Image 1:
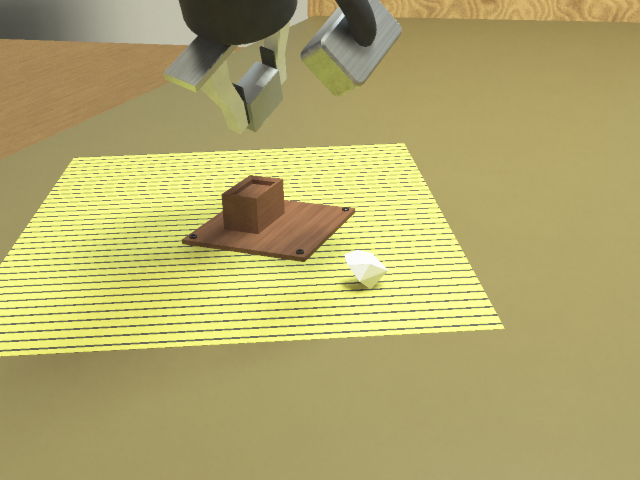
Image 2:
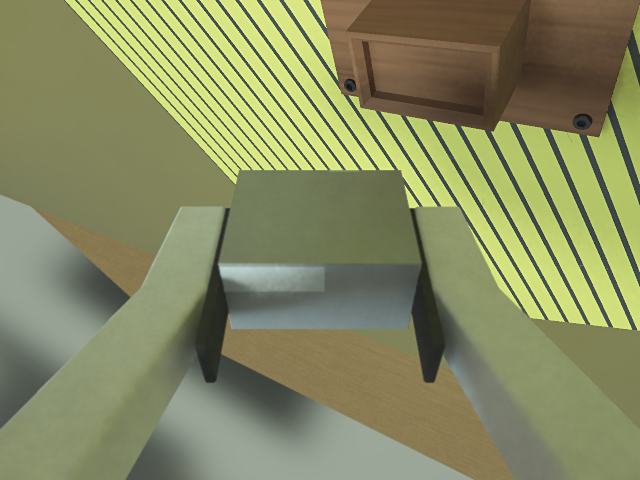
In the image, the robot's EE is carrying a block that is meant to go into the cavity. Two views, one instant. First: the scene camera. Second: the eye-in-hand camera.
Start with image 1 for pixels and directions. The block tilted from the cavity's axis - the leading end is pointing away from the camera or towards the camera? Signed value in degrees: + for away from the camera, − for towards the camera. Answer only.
33
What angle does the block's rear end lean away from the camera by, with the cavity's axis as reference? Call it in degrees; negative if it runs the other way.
-33
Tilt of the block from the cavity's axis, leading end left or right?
right
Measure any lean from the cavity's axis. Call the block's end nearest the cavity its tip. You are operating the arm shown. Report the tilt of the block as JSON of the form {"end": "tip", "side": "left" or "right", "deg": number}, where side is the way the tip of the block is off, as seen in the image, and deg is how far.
{"end": "tip", "side": "right", "deg": 5}
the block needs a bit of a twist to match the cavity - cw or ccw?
ccw
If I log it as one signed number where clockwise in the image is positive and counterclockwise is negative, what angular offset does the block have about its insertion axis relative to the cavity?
10°
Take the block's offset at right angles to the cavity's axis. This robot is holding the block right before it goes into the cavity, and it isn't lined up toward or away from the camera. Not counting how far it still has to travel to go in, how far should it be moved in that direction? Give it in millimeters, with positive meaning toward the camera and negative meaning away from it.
-3.5 mm
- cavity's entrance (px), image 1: [252, 185]
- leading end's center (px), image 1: [258, 111]
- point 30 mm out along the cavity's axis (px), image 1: [250, 142]
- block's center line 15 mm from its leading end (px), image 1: [255, 95]
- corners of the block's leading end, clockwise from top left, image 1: [261, 90], [283, 99], [255, 132], [233, 123]
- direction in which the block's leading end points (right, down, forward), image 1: [0.06, 0.55, 0.83]
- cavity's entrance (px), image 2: [419, 82]
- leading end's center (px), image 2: [319, 203]
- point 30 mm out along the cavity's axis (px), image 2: [370, 158]
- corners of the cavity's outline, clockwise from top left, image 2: [358, 45], [483, 59], [480, 120], [368, 101]
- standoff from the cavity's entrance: 51.9 mm
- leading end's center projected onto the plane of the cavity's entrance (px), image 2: [417, 58]
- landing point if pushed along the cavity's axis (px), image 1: [262, 187]
